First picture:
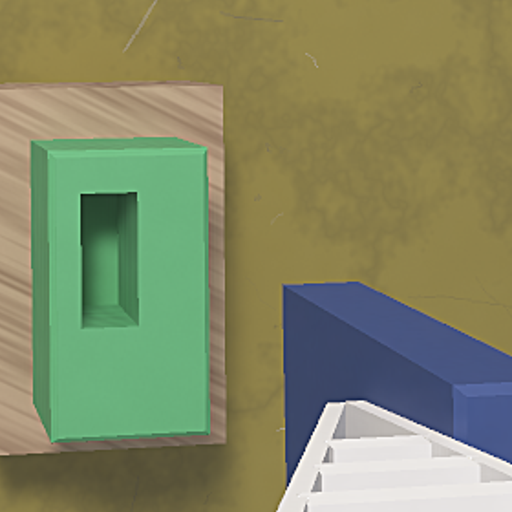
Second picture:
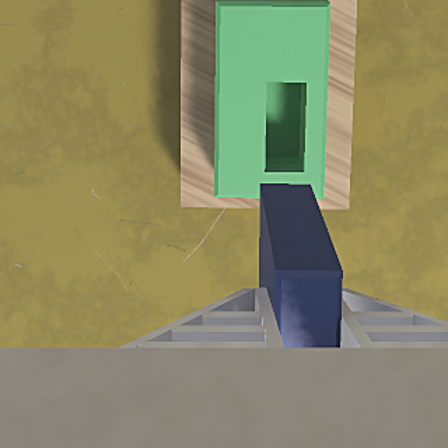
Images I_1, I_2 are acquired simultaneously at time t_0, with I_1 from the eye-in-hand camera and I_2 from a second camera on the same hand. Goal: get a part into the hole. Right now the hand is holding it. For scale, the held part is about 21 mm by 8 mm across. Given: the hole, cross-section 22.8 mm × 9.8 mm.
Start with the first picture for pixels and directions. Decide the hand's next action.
Shift the part 5.3 mm to the left and 2.3 mm toward the bottom of the picture. Then slide it straight in.
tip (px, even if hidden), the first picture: [319, 384]
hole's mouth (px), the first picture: [109, 260]
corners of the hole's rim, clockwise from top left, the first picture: [80, 193], [137, 192], [138, 326], [81, 328]
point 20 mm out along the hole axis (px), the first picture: [139, 287]
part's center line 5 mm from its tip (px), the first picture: [340, 400]
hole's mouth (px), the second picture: [285, 127]
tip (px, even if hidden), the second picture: [283, 244]
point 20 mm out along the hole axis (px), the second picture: [291, 148]
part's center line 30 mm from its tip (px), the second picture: [304, 337]
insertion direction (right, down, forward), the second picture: [0.02, -0.18, 0.98]
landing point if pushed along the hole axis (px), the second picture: [263, 136]
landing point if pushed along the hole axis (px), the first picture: [140, 246]
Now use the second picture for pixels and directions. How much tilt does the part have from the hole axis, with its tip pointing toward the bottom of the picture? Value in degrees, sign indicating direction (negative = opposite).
-1
